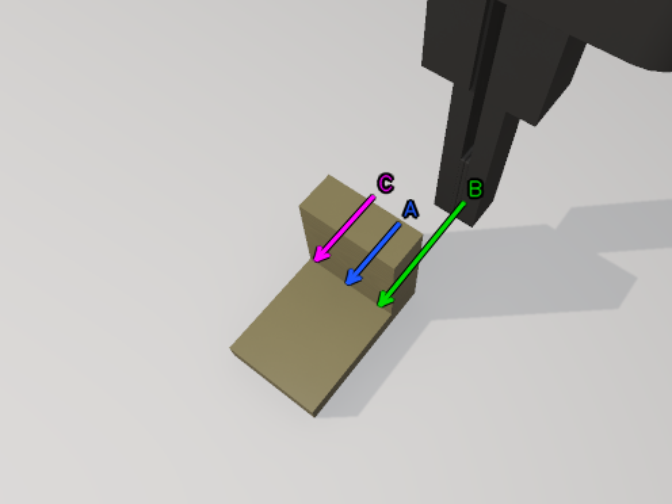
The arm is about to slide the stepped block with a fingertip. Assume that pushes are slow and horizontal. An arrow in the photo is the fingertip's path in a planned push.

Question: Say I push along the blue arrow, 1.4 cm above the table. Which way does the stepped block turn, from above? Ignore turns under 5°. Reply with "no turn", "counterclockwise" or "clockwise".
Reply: no turn
